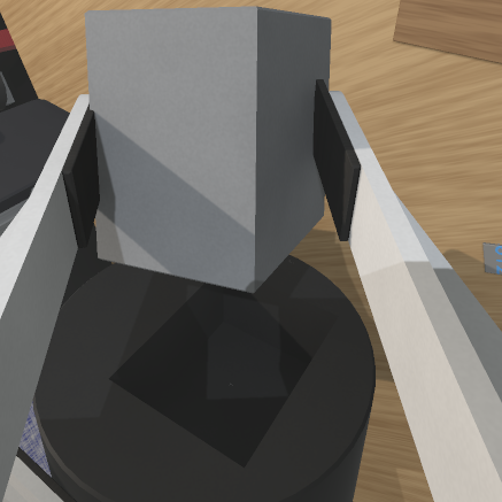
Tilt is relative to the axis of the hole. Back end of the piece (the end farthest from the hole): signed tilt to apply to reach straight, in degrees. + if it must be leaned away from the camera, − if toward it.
-16°
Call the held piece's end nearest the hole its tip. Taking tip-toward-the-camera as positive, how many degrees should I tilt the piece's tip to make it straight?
-16 degrees
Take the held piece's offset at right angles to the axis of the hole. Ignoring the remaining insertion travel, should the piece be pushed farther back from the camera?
No.
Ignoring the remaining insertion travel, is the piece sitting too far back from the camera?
Yes.
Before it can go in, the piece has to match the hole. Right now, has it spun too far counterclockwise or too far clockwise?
counterclockwise
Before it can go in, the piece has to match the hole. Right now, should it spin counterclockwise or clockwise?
clockwise
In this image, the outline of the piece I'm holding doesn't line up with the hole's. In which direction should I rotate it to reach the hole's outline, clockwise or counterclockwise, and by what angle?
Clockwise, 8°.
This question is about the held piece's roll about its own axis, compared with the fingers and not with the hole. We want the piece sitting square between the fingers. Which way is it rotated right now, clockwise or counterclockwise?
Right now it's rotated clockwise, by 28°.
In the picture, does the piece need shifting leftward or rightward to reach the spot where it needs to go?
It needs shifting rightward.
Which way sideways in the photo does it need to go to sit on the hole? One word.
right
